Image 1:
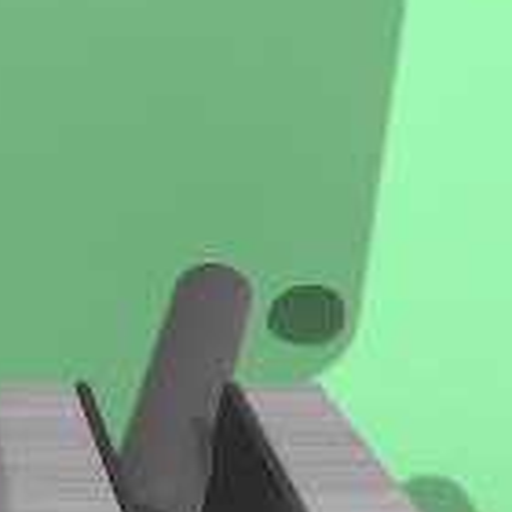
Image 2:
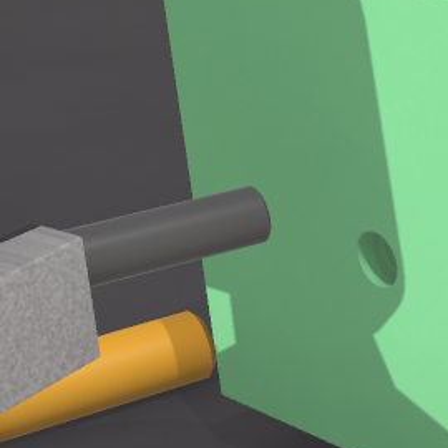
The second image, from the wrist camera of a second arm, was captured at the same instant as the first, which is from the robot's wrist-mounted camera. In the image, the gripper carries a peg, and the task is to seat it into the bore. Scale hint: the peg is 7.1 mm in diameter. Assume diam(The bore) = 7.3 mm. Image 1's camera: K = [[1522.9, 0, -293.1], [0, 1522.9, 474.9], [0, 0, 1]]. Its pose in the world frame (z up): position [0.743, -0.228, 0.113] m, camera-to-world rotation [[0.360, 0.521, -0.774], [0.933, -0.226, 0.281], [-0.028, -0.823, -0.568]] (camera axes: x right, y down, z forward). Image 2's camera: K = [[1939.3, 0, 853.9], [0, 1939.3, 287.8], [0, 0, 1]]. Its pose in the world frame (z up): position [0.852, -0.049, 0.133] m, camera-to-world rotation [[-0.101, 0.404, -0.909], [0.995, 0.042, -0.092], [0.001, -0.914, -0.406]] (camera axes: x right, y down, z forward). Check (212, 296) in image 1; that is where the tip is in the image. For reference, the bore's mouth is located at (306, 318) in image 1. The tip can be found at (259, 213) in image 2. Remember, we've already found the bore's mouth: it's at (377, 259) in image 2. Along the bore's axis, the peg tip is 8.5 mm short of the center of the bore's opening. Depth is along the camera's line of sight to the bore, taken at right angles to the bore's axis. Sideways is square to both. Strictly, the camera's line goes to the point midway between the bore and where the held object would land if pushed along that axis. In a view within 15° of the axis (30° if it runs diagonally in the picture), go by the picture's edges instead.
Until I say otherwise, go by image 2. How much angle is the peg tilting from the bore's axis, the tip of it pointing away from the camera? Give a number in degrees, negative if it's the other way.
-10.8
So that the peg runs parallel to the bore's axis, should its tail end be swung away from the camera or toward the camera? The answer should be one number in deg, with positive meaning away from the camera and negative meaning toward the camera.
-10.8
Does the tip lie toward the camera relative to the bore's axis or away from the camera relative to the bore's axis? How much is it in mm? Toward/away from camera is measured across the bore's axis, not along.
Away, 7 mm
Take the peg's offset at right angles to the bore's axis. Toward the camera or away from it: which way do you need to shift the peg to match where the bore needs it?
Toward
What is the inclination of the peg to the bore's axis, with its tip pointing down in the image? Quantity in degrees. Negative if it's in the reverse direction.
5.7
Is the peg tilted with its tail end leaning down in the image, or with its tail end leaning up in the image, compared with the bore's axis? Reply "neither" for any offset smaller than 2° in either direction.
Up
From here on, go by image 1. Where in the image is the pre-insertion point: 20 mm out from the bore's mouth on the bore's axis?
(338, 428)
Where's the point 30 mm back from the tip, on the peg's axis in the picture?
(162, 467)
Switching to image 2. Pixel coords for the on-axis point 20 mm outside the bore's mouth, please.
(240, 314)
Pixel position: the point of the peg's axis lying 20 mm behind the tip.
(94, 254)
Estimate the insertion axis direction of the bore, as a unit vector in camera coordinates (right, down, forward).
[0.60, -0.32, 0.73]
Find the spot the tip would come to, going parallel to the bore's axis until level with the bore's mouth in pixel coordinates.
(315, 193)
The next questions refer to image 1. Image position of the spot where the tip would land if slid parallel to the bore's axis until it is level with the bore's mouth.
(204, 255)
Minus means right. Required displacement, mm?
-8 mm
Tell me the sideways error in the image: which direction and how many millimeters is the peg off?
Left, 8 mm
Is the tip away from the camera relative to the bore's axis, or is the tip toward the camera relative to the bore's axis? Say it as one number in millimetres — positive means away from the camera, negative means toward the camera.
-10
